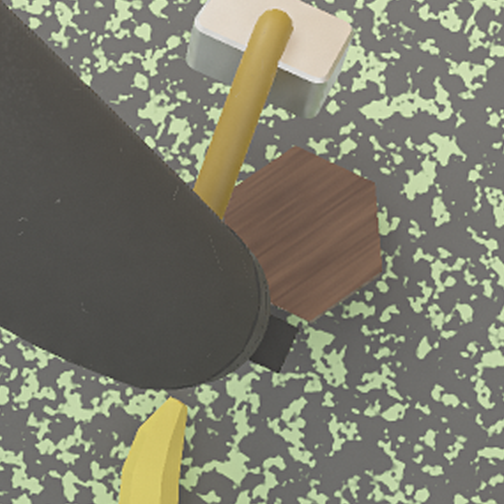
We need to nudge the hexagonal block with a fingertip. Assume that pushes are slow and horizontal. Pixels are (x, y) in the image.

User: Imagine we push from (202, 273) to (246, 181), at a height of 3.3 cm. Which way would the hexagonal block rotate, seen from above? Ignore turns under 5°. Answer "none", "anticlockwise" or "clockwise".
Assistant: clockwise
